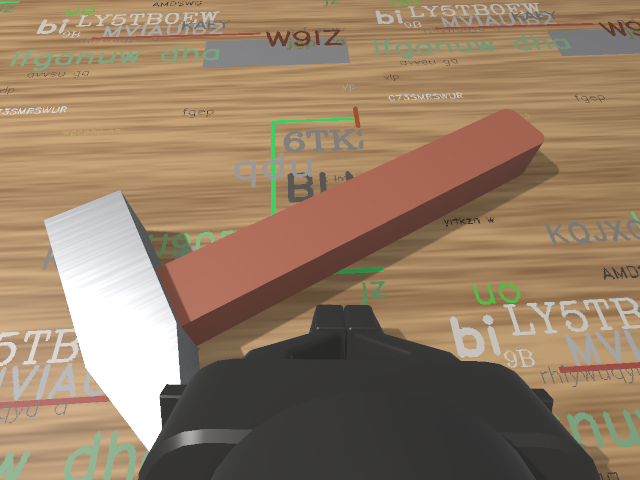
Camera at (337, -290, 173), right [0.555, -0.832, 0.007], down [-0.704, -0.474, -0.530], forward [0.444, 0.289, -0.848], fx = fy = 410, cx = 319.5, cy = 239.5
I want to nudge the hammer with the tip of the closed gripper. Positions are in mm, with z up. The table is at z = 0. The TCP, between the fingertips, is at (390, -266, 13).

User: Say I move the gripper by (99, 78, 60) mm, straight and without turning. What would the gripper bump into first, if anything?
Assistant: The hammer

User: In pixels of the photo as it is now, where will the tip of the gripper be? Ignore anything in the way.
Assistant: (319, 10)

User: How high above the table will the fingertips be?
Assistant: 73 mm
